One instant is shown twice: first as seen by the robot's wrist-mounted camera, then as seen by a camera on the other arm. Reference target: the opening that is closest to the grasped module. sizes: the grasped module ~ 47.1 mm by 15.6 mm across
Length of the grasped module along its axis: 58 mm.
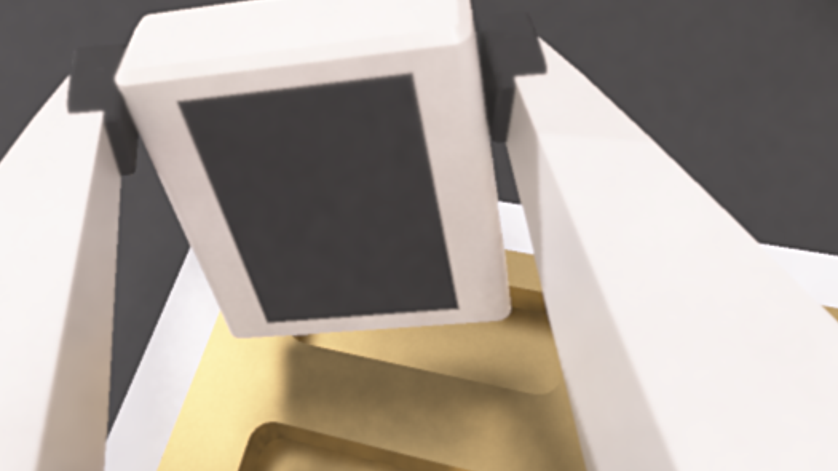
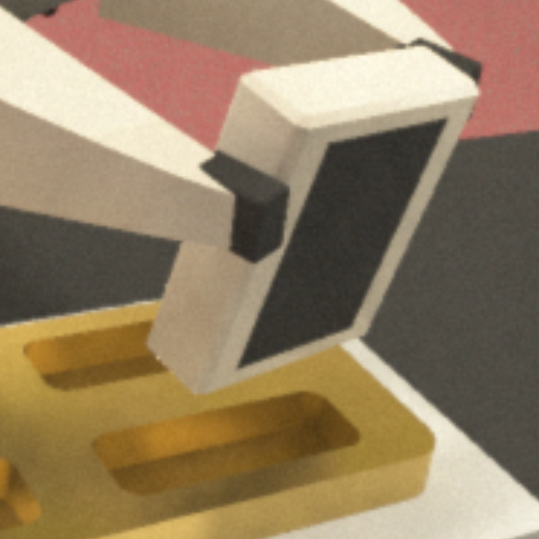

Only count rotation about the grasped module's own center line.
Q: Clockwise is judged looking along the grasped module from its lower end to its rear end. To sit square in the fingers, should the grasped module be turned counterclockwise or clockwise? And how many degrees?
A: clockwise, 9°
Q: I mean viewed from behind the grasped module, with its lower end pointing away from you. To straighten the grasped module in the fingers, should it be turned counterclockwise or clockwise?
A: counterclockwise
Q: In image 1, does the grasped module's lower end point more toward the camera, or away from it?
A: away
